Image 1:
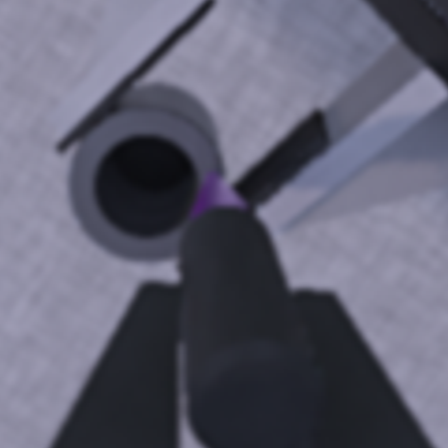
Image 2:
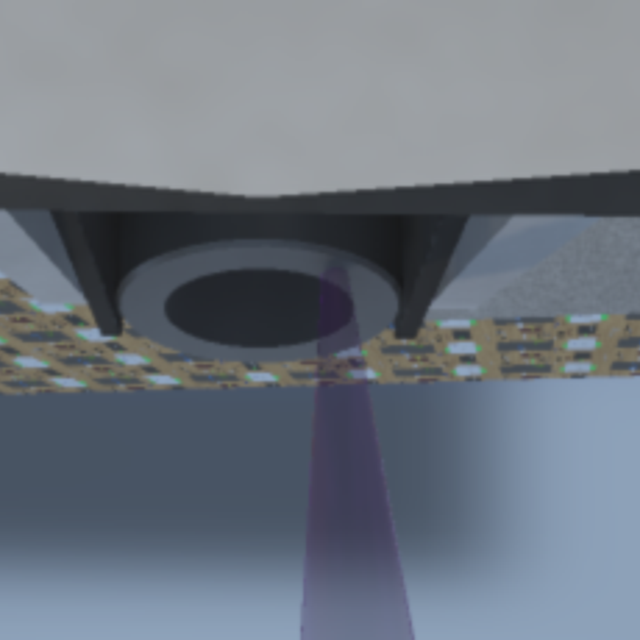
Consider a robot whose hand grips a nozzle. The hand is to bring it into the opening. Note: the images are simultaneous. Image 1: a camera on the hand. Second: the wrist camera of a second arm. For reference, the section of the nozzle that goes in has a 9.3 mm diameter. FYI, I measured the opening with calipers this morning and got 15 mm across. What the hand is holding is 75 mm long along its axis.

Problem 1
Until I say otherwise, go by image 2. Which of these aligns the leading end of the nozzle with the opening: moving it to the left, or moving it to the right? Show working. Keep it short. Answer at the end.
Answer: Leading end at (334, 273), opening at (259, 311)
Gap along the axis ≈ 0.4 mm
Pushed straight in, it lands at (334, 267)
Its miss has a component of 75.6 px to the right
Scale that way ≈ 13.24 px/mm
Offset = 75.6 / 13.24 = 5.7 mm
Final answer: left
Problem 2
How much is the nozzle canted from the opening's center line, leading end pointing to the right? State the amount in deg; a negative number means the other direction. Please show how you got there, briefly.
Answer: Leading end at (334, 273)
20 mm back along its center line: (351, 541)
If it were straight, that would be at (338, 541)
The difference has a component of 12.4 px to the right
At about 14.74 px/mm, that's 12.4 / 14.74 = 0.8 mm
Its back end leans asin(0.8 / 20) = 2° that way, so its leading end points to the left
Final answer: -2
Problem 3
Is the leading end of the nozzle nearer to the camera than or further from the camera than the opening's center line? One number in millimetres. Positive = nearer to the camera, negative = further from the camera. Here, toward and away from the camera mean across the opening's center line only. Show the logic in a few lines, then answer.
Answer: Leading end at (334, 273), opening at (259, 311)
Gap along the axis ≈ 0.4 mm
Pushed straight in, it lands at (334, 267)
Its miss has a component of 42.4 px nearer to the camera
Scale that way ≈ 5.71 px/mm
Offset = 42.4 / 5.71 = 7.4 mm
Final answer: +7.4
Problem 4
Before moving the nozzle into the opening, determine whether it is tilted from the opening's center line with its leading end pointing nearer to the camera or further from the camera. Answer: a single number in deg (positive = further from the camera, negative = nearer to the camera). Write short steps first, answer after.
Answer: Leading end at (334, 273)
20 mm back along its center line: (351, 541)
If it were straight, that would be at (338, 541)
The difference has a component of 1.0 px further from the camera
At about 3.55 px/mm, that's 1.0 / 3.55 = 0.3 mm
Its back end leans asin(0.3 / 20) = 1° that way, so its leading end points nearer to the camera
Final answer: -1
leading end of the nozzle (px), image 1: (212, 177)
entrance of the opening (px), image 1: (146, 186)
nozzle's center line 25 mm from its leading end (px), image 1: (221, 224)
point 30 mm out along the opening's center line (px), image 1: (134, 237)
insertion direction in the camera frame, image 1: [-0.06, -0.13, 0.99]
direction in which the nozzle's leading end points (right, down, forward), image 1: [-0.08, -0.17, 0.98]
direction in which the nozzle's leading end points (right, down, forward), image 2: [-0.04, -0.96, 0.28]
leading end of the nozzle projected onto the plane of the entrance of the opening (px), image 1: (212, 176)
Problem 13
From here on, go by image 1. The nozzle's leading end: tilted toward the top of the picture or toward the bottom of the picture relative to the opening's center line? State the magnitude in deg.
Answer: 2° up
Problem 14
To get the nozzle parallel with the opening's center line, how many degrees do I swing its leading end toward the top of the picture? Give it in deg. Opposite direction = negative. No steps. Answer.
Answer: -2
